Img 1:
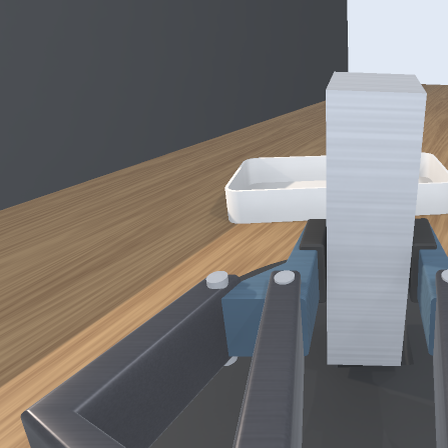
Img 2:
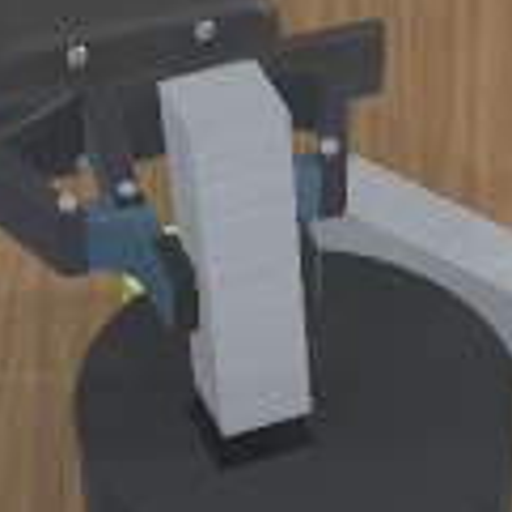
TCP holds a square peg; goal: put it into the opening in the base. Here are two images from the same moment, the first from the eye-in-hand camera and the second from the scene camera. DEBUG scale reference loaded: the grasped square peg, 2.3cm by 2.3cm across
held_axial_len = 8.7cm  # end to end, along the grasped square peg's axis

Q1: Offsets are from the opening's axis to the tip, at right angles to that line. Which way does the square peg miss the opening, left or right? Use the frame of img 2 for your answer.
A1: right

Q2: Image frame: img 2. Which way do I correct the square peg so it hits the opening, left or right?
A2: left

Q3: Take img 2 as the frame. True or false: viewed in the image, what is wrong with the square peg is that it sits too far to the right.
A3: True

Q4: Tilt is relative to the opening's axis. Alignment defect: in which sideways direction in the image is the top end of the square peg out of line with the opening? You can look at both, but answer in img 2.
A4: Left

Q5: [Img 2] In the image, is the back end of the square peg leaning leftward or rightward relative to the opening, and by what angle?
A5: Leftward, 4°

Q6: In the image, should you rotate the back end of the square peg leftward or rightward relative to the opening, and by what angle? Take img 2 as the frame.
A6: Rightward, 4°

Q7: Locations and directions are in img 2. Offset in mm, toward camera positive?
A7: -4.9 mm

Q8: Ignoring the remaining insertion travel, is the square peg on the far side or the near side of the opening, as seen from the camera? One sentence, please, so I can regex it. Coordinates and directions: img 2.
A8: It is on the far side.

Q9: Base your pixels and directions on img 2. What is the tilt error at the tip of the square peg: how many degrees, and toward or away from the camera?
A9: 4° toward the camera

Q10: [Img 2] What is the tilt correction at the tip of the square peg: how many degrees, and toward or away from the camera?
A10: 4° away from the camera

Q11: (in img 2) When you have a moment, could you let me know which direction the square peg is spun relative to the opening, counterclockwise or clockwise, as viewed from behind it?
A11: Clockwise

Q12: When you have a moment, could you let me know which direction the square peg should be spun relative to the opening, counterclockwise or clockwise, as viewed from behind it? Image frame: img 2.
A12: Counterclockwise

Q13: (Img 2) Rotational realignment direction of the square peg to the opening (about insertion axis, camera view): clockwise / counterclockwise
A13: counterclockwise
